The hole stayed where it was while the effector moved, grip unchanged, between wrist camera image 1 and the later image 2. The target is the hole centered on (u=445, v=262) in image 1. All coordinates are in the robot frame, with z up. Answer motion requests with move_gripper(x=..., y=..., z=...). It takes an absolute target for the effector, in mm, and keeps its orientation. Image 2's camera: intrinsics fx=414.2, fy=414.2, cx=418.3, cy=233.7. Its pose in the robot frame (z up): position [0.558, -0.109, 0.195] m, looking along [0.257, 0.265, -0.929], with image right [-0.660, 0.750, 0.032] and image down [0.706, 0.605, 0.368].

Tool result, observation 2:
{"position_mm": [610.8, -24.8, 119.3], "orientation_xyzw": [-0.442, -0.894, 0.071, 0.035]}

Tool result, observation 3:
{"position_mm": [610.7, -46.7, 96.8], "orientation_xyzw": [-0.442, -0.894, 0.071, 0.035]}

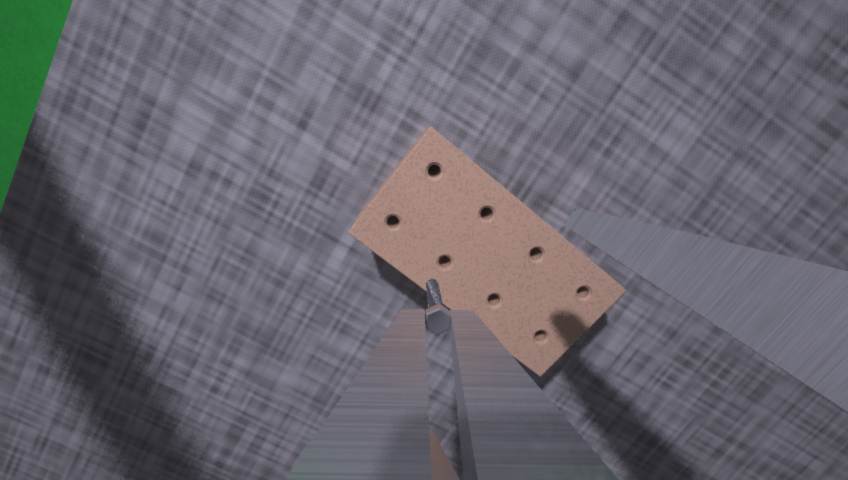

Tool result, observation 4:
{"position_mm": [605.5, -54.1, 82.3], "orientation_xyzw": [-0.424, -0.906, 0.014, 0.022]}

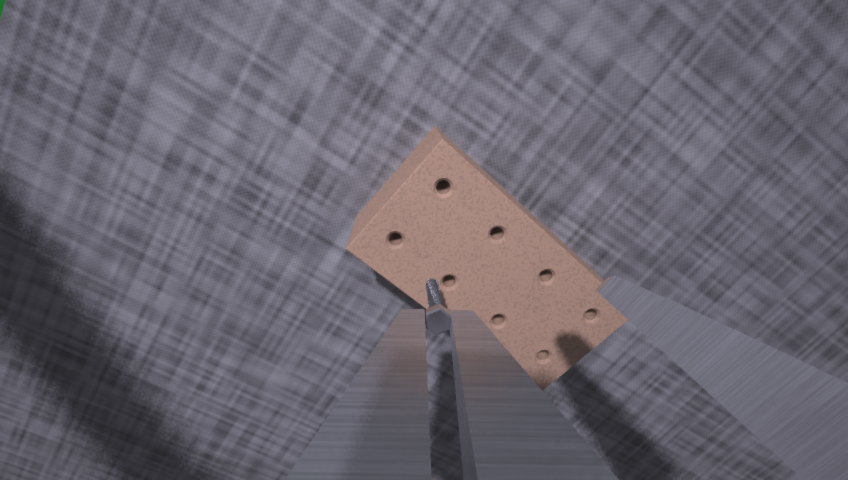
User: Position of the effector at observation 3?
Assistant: [610.7, -46.7, 96.8]
